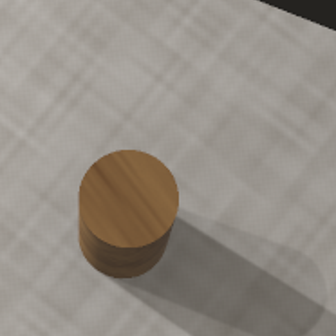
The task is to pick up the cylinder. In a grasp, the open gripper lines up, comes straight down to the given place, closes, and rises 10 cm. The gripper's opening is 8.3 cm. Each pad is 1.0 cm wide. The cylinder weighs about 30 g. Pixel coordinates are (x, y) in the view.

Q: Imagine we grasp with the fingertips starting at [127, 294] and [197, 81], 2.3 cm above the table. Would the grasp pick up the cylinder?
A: Yes
